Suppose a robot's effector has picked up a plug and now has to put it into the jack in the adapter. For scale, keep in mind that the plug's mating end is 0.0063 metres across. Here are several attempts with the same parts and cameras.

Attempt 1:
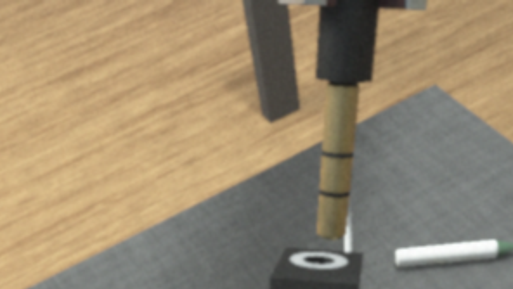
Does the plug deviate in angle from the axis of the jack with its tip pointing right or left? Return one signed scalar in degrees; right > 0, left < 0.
0
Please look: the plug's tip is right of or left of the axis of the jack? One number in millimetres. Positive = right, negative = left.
2
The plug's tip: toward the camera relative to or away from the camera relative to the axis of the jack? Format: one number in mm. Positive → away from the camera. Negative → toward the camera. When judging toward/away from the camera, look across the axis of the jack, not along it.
0
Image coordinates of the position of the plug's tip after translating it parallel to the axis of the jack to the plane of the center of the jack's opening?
(329, 261)

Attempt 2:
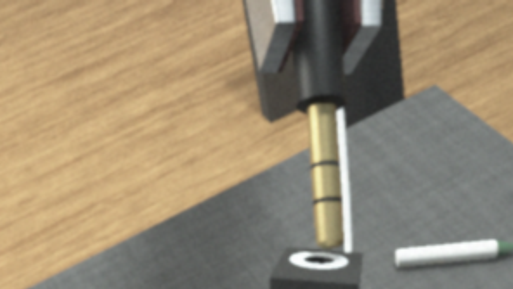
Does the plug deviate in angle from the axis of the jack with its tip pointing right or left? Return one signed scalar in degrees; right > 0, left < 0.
8
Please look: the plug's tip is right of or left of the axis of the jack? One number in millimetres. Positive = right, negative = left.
2
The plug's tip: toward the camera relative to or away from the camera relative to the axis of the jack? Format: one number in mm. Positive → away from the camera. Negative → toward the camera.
1
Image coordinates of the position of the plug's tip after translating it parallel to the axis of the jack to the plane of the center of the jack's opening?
(329, 259)

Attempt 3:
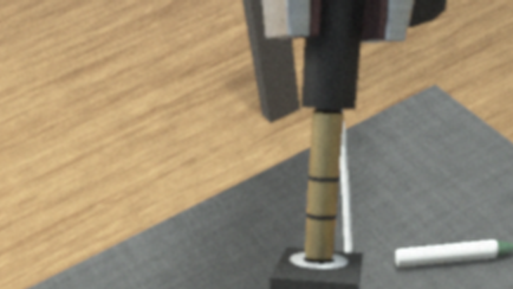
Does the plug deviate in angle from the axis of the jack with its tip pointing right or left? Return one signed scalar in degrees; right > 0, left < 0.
0
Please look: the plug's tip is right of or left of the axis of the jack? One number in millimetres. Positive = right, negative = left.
0
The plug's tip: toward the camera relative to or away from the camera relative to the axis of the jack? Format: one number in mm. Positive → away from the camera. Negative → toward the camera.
0
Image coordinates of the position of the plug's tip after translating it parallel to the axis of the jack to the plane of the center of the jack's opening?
(318, 260)

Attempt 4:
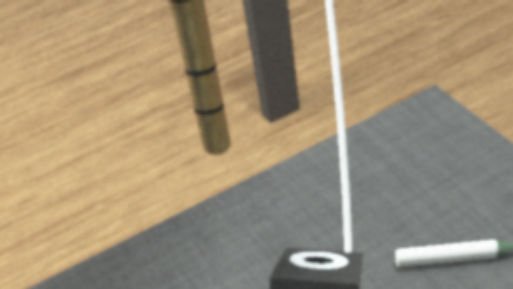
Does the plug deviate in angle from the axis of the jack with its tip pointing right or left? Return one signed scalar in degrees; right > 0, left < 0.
9
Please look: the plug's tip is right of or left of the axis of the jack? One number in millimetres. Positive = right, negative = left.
-23
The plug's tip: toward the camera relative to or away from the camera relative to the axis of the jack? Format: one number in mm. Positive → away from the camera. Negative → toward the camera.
11
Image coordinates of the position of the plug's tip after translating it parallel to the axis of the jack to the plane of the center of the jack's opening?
(219, 244)

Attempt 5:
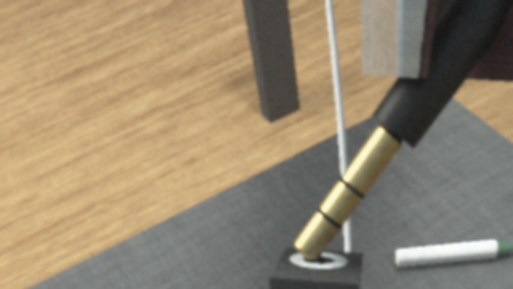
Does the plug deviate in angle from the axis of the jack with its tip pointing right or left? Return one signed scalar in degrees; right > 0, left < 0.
-33
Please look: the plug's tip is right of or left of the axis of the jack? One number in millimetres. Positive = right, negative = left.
-3
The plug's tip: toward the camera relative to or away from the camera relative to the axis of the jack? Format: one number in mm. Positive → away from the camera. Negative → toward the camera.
-1
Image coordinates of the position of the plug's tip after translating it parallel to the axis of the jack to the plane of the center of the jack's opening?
(303, 260)
